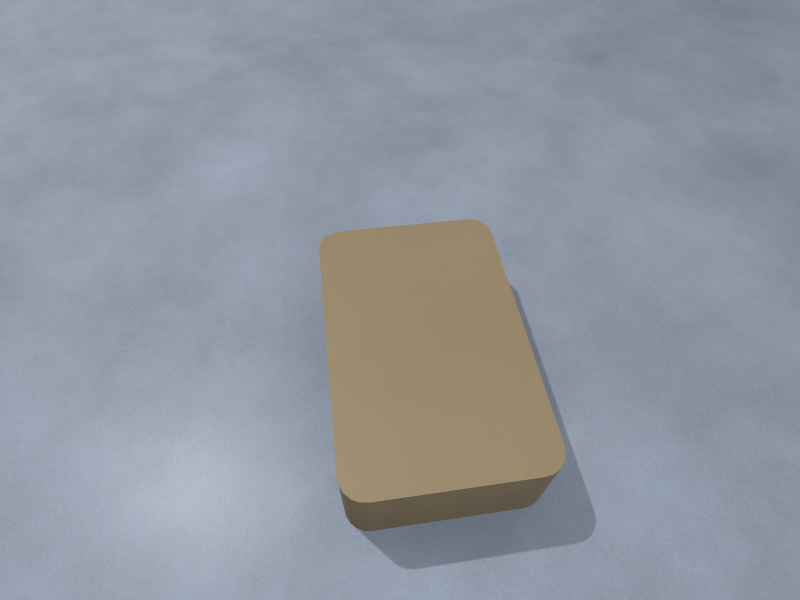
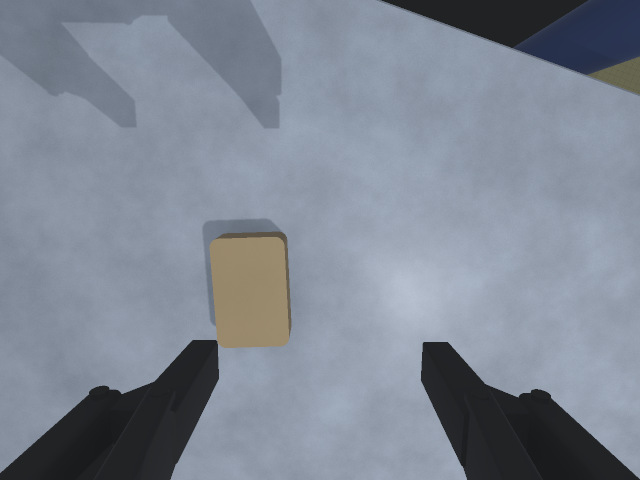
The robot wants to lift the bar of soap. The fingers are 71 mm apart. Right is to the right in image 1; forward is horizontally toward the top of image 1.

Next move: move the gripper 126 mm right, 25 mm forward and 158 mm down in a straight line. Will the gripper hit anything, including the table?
No.
